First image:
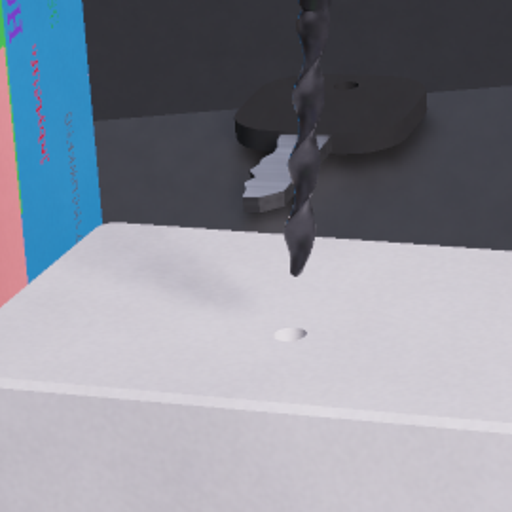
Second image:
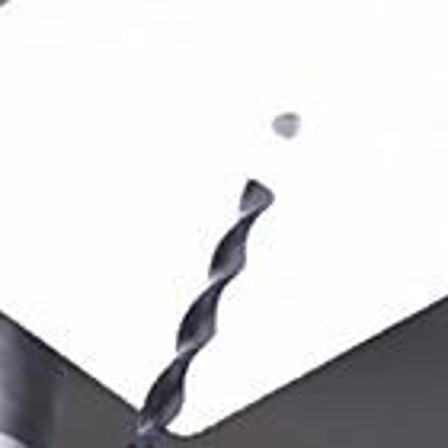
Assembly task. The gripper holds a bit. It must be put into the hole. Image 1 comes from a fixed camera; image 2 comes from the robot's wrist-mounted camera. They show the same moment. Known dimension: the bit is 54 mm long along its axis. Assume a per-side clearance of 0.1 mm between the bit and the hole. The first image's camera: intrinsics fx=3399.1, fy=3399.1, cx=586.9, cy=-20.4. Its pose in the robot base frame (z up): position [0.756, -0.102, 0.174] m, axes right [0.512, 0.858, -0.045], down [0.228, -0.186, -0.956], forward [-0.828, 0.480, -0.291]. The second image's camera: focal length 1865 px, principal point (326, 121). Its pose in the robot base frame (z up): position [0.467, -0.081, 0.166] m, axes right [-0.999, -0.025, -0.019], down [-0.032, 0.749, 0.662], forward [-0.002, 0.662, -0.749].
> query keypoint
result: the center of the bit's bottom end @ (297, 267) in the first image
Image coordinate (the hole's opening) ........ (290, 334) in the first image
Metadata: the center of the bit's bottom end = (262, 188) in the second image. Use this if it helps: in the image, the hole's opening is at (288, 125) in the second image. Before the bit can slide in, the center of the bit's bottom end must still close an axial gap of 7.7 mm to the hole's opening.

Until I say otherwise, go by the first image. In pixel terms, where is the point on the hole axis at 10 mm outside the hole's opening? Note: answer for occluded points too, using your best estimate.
(282, 240)
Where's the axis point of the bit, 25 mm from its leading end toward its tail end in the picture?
(311, 49)
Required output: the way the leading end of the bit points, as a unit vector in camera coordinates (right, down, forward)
[-0.10, 0.87, 0.49]
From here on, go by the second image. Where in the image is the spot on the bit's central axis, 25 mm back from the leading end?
(161, 409)
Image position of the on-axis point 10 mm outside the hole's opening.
(284, 205)
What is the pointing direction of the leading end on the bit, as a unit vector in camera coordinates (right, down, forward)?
[0.28, -0.64, 0.72]
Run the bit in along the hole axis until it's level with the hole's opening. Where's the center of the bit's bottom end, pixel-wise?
(266, 128)
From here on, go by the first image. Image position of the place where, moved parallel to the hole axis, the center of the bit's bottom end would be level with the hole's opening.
(302, 339)
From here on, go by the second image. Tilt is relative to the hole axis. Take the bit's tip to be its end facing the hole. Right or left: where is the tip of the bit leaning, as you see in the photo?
right
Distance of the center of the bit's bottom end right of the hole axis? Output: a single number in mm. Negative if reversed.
-2.0
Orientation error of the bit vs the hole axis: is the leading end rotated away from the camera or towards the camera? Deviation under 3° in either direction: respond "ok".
ok
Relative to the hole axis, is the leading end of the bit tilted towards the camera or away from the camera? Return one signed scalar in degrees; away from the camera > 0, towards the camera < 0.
-1
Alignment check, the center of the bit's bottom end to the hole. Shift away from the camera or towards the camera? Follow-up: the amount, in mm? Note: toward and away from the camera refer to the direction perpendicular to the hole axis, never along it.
towards, 0.5 mm
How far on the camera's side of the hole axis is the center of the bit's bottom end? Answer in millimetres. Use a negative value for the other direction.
-0.5
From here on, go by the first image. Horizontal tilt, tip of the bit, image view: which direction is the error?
Left
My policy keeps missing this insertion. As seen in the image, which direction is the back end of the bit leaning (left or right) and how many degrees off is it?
Right, 7 degrees
